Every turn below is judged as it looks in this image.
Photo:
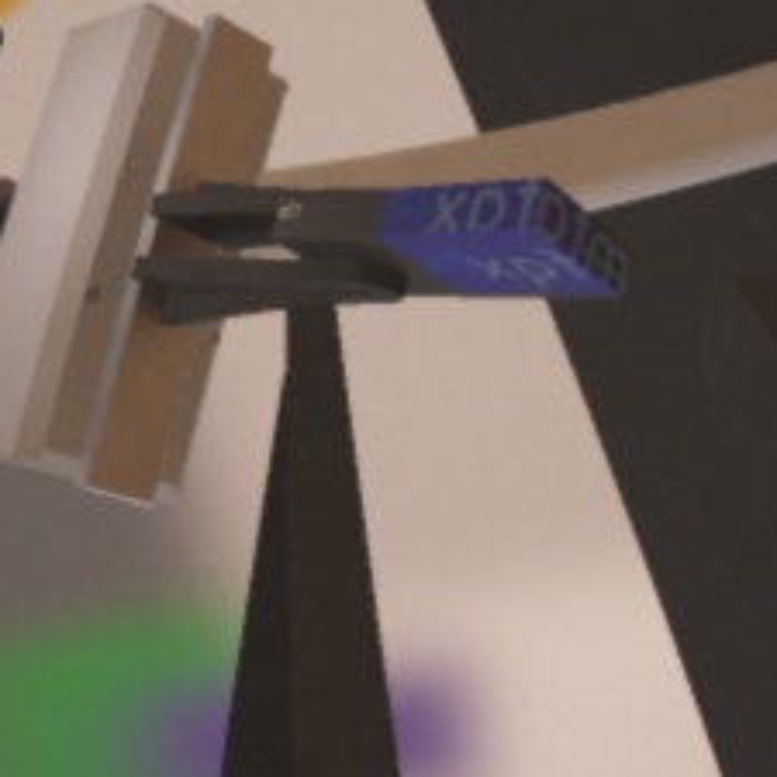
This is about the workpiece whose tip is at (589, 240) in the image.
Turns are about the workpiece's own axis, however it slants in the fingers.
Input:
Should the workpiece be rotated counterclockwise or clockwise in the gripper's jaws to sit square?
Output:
counterclockwise
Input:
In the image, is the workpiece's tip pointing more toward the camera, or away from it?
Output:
toward
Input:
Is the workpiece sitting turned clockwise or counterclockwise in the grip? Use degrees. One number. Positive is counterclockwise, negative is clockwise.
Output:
-5
